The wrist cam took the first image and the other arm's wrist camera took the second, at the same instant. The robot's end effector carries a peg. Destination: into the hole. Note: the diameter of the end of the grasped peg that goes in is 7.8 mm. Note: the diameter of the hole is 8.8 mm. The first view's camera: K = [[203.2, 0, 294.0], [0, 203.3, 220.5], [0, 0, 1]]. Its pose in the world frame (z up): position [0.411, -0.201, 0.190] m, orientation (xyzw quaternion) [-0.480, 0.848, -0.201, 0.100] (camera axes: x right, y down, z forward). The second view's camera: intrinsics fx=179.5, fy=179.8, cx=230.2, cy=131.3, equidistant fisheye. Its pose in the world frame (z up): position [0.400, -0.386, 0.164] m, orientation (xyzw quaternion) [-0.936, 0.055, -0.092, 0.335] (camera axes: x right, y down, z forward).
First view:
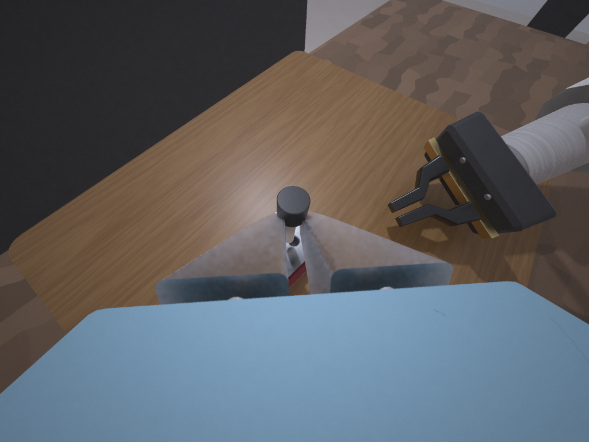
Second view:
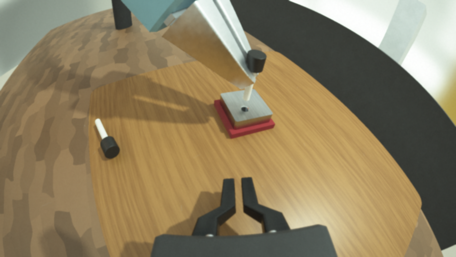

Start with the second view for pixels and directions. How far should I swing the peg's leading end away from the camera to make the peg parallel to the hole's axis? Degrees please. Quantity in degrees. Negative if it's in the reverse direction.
-3
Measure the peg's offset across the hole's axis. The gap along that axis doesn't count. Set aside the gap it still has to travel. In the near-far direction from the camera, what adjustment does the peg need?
Move it nearer the camera.
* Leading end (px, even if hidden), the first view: (288, 239)
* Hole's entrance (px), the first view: (294, 240)
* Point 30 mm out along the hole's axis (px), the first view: (294, 226)
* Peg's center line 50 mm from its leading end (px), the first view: (292, 208)
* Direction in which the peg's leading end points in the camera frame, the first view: [-0.07, 0.44, 0.89]
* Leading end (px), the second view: (245, 99)
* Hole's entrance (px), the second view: (244, 108)
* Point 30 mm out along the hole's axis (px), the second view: (250, 88)
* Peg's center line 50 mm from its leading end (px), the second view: (255, 62)
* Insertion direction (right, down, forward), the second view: [-0.14, 0.64, 0.76]
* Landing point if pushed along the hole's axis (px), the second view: (244, 105)
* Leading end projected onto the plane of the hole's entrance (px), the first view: (288, 243)
